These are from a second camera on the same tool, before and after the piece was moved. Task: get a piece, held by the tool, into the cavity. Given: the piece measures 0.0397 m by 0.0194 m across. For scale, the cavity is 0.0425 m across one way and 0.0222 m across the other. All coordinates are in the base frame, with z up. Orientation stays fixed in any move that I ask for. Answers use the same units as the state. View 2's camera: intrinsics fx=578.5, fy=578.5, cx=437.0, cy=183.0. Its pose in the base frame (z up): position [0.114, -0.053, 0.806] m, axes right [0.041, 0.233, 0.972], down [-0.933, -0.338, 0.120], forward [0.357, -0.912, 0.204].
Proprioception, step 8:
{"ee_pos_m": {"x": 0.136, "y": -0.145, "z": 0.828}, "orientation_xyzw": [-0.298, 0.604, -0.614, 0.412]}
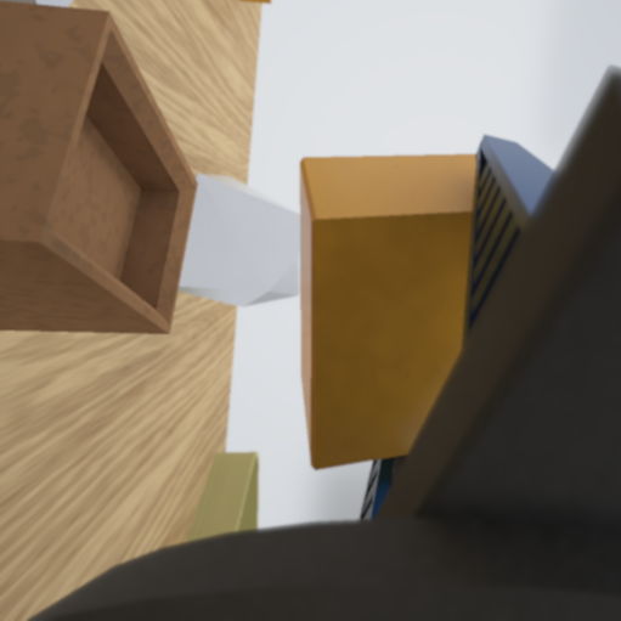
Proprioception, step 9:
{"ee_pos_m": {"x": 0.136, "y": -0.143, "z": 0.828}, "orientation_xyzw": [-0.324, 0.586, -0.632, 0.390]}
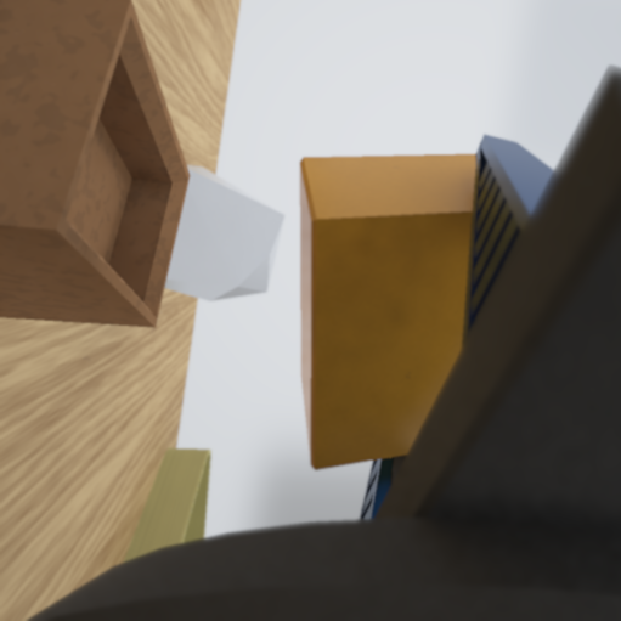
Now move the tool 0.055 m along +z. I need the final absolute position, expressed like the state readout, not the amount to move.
{"x": 0.136, "y": -0.143, "z": 0.883}

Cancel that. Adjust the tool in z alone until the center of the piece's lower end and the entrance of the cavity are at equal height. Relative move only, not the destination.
{"x": 0.000, "y": 0.000, "z": -0.024}

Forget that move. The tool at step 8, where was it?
{"x": 0.136, "y": -0.145, "z": 0.828}

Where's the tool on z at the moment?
0.828 m

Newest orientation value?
[-0.324, 0.586, -0.632, 0.390]
